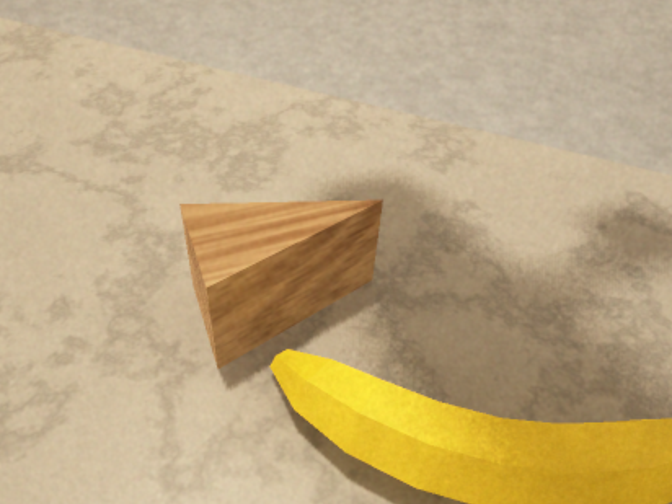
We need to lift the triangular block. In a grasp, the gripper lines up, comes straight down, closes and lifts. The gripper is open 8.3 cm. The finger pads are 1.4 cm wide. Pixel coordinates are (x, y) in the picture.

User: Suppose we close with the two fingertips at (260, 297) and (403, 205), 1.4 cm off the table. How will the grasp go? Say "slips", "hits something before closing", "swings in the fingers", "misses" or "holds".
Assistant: hits something before closing
